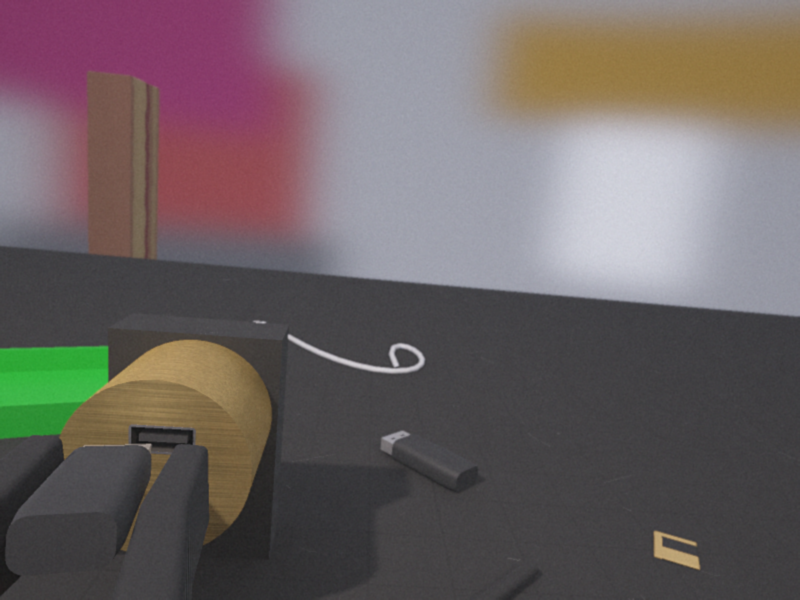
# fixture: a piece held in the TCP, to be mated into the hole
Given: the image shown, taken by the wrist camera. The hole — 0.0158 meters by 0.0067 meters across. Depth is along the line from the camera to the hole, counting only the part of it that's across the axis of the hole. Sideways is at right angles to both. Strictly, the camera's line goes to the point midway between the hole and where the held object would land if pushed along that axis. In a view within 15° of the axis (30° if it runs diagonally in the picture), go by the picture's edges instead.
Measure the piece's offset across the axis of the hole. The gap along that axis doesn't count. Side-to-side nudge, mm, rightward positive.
6.1 mm

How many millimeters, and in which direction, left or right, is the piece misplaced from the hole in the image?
6.1 mm, left

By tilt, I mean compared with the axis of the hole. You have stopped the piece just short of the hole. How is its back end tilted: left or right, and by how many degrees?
Right, 3.3°

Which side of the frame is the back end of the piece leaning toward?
Right

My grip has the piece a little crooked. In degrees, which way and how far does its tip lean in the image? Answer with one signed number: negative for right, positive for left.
3.3°

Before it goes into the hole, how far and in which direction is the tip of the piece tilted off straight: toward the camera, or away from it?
15.2° away from the camera

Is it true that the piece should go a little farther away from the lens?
No
